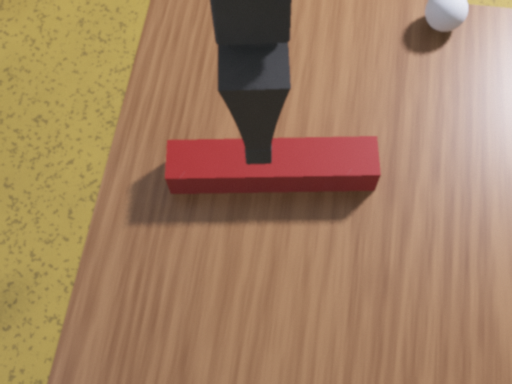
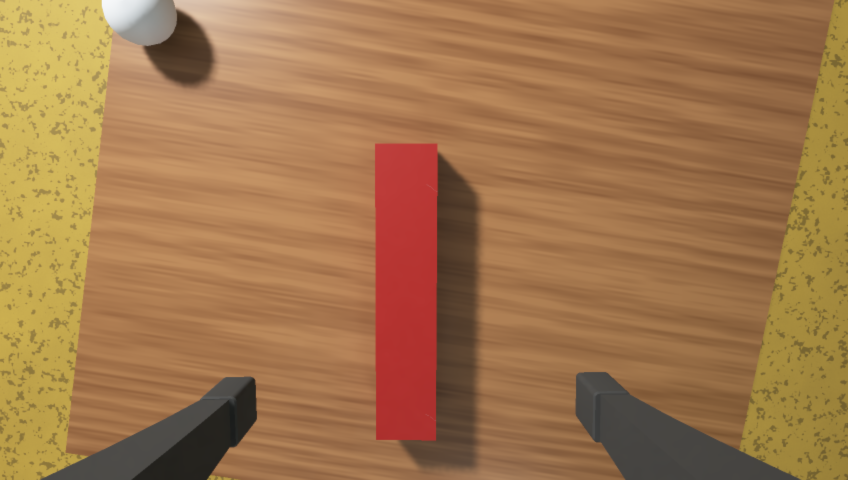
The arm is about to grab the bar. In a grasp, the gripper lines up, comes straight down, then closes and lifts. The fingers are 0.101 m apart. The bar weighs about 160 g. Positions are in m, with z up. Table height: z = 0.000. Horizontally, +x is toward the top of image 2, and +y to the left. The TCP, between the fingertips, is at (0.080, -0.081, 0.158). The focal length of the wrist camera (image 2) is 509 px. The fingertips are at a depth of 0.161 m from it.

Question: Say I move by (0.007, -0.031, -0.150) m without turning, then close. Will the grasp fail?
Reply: Yes.

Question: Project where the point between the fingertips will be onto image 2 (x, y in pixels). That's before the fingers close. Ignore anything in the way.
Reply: (470, 292)

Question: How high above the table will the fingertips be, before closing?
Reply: 0.009 m

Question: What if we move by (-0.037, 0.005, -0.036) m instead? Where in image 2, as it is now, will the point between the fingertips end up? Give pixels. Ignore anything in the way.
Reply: (405, 453)

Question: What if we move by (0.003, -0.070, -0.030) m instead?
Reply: (604, 360)

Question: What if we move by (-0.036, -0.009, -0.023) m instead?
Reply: (441, 468)

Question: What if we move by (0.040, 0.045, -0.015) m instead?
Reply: (285, 264)

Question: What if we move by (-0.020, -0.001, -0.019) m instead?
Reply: (419, 430)

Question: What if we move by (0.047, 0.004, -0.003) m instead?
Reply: (404, 247)

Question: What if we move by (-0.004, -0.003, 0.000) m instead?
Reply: (424, 410)
